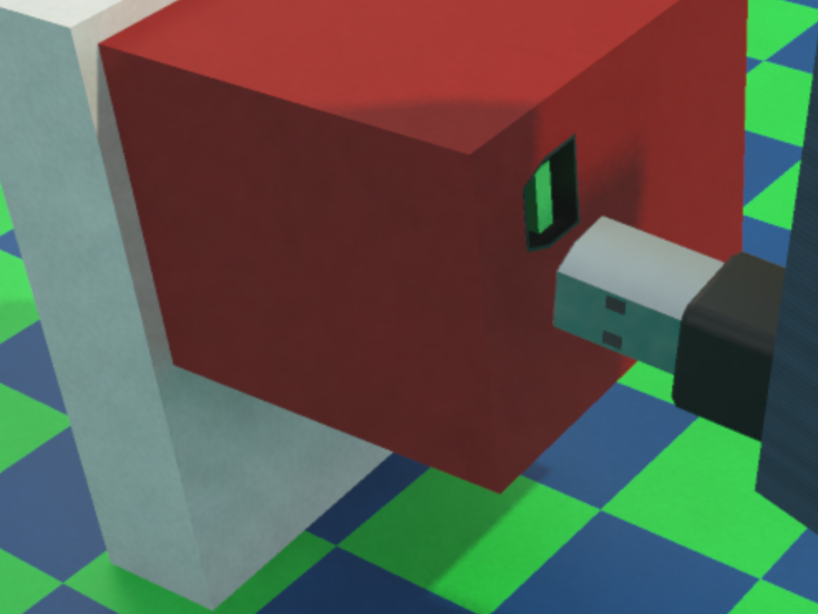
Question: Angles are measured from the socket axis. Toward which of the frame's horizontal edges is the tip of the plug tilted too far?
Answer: Toward the top edge
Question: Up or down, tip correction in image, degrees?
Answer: Down 4°
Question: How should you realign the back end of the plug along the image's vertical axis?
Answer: Tilt it up
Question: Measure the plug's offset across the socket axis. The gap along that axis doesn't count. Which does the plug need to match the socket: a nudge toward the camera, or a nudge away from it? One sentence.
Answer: It needs a nudge away from the camera.
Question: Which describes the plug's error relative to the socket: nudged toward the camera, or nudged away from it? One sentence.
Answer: It's nudged toward the camera.
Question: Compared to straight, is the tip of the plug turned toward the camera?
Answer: Yes
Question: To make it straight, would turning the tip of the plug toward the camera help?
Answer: No
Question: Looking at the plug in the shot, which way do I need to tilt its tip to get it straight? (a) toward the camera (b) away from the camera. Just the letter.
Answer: b
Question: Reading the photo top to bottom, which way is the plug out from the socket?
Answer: Toward the bottom
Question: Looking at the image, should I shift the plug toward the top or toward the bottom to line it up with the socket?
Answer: Shift it toward the top of the image.
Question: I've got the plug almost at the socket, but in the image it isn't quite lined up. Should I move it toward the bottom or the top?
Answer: top
